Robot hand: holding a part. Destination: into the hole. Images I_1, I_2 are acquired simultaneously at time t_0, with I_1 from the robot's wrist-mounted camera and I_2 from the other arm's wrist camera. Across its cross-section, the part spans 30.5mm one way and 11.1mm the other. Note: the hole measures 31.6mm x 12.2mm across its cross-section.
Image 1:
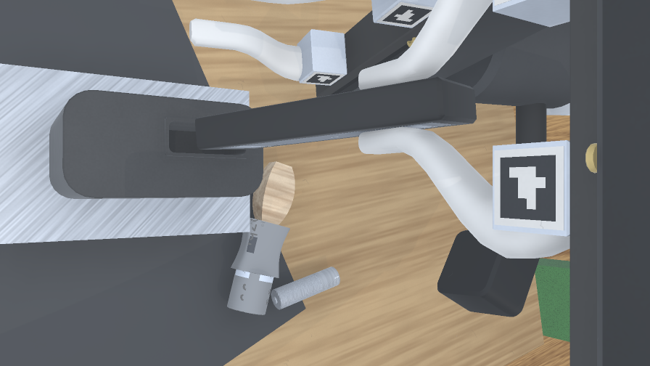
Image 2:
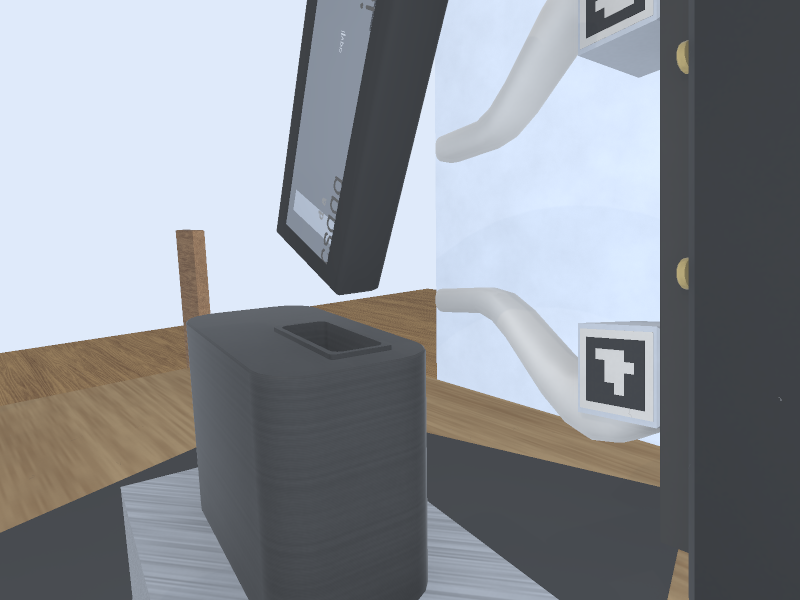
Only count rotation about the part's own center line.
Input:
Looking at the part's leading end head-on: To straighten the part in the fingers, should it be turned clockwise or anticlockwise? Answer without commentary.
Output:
anticlockwise
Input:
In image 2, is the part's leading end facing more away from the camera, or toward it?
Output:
away
